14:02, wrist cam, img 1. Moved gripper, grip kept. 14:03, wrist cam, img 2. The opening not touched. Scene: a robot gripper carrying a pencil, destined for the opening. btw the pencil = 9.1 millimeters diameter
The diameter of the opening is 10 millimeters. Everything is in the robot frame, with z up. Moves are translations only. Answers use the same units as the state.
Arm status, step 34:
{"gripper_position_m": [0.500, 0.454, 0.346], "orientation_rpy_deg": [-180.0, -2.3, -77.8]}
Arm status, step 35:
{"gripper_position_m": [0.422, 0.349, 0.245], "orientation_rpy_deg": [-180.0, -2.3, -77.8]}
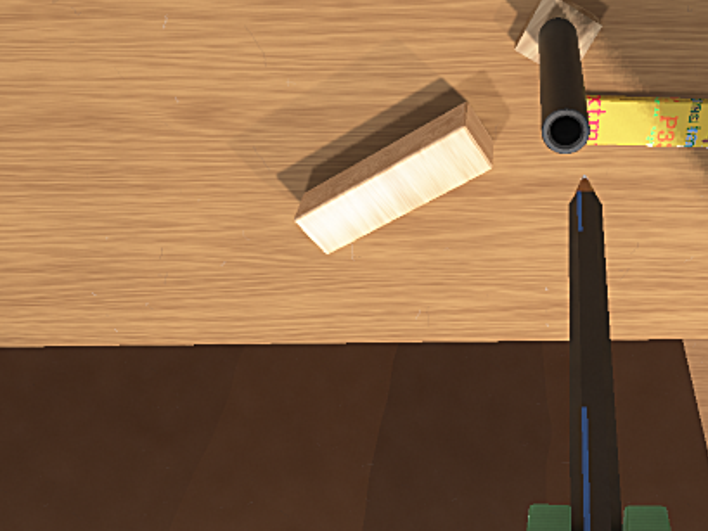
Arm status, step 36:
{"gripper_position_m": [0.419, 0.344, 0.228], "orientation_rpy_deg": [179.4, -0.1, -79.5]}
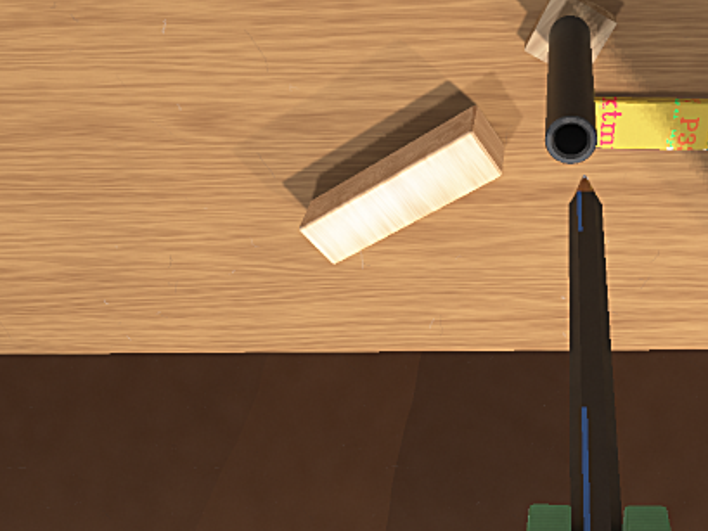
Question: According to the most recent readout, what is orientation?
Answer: [179.4, -0.1, -79.5]

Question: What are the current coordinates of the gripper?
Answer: [0.419, 0.344, 0.228]

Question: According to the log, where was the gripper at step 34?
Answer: [0.500, 0.454, 0.346]
